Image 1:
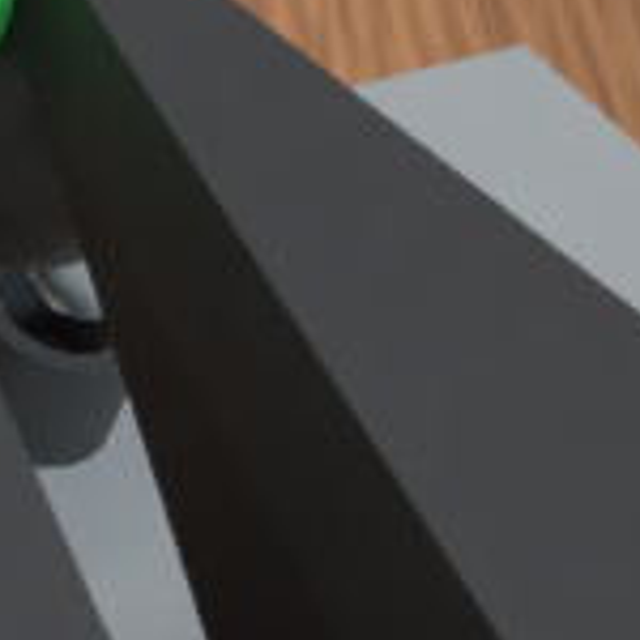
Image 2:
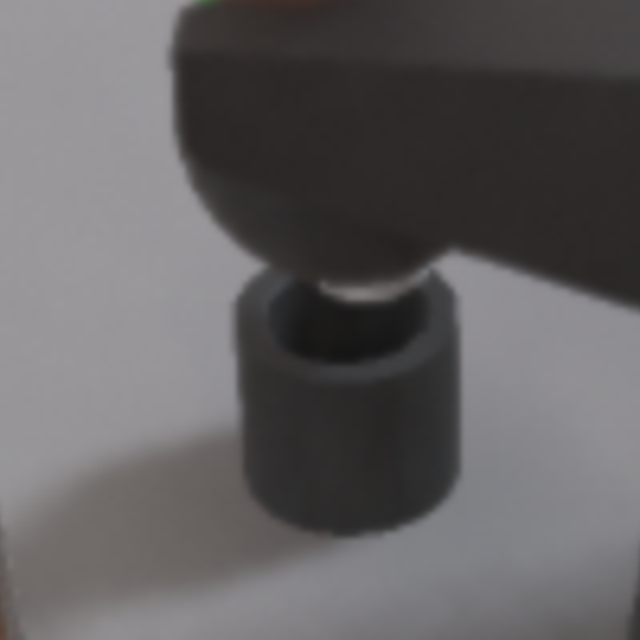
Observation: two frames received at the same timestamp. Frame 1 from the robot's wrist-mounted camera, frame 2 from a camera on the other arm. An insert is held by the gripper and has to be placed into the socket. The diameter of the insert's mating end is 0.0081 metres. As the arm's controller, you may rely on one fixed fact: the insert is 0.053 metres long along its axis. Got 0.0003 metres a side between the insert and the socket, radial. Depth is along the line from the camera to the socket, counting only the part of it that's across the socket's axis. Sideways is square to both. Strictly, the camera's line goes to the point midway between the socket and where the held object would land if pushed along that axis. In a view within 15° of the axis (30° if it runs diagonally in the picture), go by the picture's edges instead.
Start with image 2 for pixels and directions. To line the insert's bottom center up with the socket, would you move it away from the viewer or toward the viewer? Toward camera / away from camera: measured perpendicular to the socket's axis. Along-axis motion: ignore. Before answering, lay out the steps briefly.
Image 2: bottom at [367, 232], socket at [346, 311]
Image 1: bottom at [99, 270], socket at [63, 300]
Let g be the gap along the axis, d the offset away from image 2's camera, and s the offset to the right in image 2
s ≈ 1.3 mm
In image 2 it looks 4.2 mm out along the axis: 0.79 g + 0.61 d = 4.2
In image 1 it looks 1.3 mm across the axis (right is positive): 0.79 d + 0.62 s = 1.3
Solving: g = 4.8 mm, d = 0.6 mm
Answer: toward

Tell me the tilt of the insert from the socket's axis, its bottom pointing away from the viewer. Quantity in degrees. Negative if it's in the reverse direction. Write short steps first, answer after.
If it were straight, the insert would be seen about 54° from end-on
It's seen about 20° from end-on
Its rear end leans 54 - 20 = 34° toward the viewer, so its bottom points away from the viewer
Answer: 34
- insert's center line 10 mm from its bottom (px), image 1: [48, 186]
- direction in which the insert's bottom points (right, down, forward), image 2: [-0.07, 0.29, 0.95]
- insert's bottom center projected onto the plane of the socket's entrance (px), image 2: [370, 304]
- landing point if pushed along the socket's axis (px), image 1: [79, 315]

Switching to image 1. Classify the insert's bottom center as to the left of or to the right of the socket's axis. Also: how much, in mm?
1.3 mm right

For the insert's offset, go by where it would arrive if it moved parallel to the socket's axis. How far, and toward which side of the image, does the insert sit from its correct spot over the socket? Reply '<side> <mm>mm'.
right 1.3mm
